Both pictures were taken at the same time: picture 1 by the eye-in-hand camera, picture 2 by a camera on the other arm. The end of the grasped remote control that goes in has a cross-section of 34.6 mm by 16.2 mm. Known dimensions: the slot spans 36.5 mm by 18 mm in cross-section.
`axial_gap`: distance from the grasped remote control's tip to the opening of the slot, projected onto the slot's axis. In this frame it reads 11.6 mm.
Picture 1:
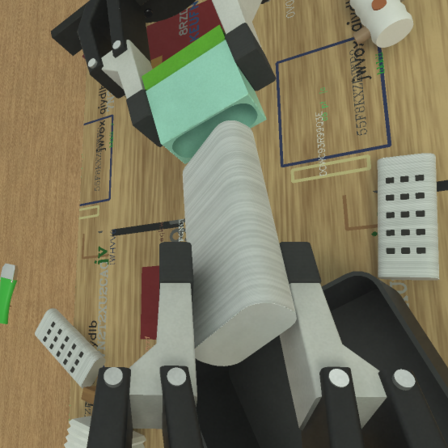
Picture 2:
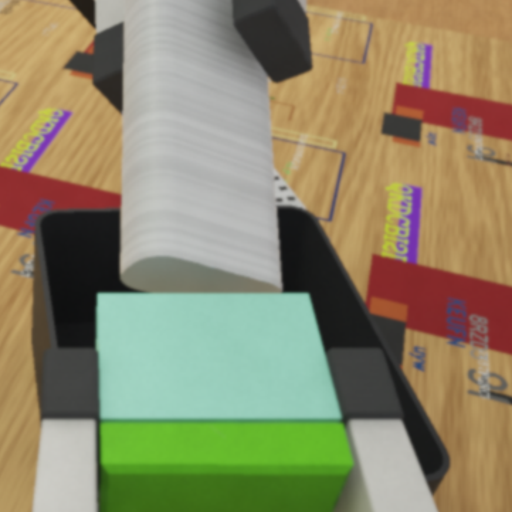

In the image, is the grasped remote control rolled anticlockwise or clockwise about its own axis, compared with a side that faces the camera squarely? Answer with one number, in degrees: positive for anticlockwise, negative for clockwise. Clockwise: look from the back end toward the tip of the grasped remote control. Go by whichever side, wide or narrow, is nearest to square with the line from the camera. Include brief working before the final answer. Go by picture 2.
Across its tip, its midline runs from [128, 266] to [269, 304]
Square to the camera, that would run from [117, 289] to [288, 282]
So it's rolled about 35° anticlockwise
Answer: 35
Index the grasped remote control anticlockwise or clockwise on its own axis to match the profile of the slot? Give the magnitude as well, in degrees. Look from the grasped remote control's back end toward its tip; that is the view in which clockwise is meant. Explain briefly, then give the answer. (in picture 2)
Across its tip, its midline runs from [128, 266] to [269, 304]
Matched to the slot, that would run from [117, 284] to [287, 288]
So it's rolled about 27° anticlockwise
Answer: Clockwise, 27°
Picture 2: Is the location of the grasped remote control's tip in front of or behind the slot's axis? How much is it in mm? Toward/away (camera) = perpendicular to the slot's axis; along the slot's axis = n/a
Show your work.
Picture 2: tip at [201, 286], slot at [196, 330]
Picture 1: tip at [216, 156], slot at [214, 132]
Let g be the gap along the axis, d the offset away from picture 2's camera, and s the offset to the right in picture 2
s ≈ 2.2 mm
In picture 2 it looks 8.8 mm out along the axis: 0.73 g - 0.68 d + 0.01 s = 8.8
In picture 1 it looks 9.2 mm out along the axis: 0.81 g + 0.58 d + 0.03 s = 9.2
Solving: g = 11.6 mm, d = -0.5 mm
Answer: In front, 0.5 mm
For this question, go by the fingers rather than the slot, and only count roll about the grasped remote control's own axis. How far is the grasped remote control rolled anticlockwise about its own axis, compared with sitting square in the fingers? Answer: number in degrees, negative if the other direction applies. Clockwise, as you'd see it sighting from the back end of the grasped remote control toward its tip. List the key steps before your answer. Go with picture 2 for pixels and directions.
Across its tip, its midline runs from [128, 266] to [269, 304]
Square in the fingers, that would run from [161, 251] to [237, 316]
So it's rolled about 29° clockwise
Answer: -29
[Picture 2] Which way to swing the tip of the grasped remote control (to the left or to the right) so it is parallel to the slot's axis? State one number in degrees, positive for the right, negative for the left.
6
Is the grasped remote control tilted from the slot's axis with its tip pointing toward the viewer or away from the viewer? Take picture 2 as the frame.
Away
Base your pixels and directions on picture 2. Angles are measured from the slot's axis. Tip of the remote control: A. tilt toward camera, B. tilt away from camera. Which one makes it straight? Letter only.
A
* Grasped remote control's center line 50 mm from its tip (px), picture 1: [229, 251]
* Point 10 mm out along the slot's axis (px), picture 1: [221, 151]
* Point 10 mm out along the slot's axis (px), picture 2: [192, 294]
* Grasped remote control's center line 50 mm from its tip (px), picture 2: [196, 88]
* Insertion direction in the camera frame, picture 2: [-0.01, 0.74, -0.67]
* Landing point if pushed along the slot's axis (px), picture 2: [207, 327]
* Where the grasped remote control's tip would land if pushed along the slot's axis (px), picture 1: [208, 133]
